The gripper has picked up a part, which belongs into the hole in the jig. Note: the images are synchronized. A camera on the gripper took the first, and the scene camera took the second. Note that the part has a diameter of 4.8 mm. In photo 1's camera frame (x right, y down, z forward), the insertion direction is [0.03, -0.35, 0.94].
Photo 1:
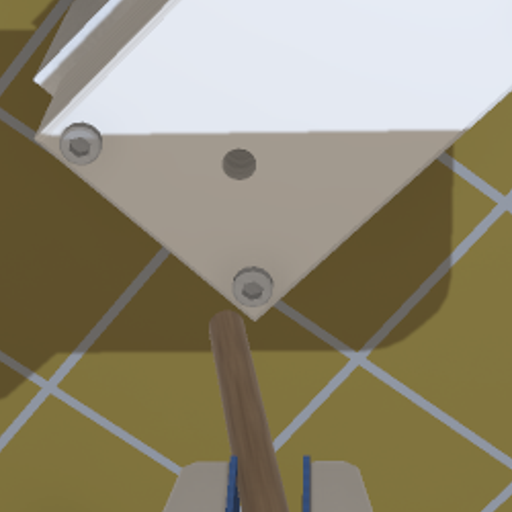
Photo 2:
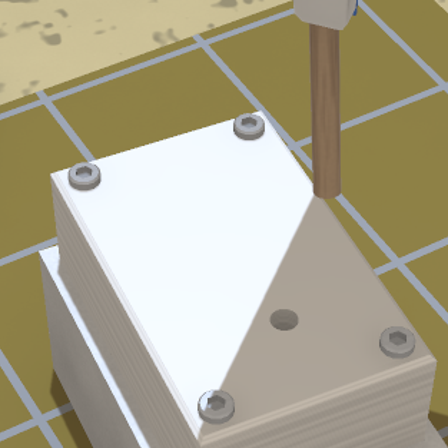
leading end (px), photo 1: (226, 326)
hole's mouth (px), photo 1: (239, 164)
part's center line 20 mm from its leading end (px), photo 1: (242, 401)
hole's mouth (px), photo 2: (284, 319)
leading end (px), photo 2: (327, 191)
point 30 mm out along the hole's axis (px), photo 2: (289, 204)
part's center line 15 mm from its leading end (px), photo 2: (325, 113)
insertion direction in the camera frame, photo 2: [-0.02, 0.65, 0.76]
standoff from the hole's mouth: 35.6 mm
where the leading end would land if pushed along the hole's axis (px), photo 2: (317, 329)
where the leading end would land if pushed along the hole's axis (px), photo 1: (239, 201)

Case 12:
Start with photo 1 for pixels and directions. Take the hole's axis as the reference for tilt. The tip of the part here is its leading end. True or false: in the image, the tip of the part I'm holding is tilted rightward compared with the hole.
False

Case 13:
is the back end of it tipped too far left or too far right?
right

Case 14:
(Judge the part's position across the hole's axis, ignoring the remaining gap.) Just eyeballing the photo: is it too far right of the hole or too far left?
It's too far right.

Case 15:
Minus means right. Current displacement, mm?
-0.8 mm

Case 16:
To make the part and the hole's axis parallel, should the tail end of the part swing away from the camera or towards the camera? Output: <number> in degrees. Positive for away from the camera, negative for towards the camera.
8

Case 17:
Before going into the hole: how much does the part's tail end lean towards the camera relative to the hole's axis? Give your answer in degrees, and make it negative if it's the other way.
8

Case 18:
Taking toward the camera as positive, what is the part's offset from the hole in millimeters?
-6.4 mm

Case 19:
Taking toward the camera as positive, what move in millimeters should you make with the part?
6.4 mm

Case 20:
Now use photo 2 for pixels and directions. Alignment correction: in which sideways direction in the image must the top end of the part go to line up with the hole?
Right

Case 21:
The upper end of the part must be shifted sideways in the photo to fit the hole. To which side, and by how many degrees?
Right, 4°
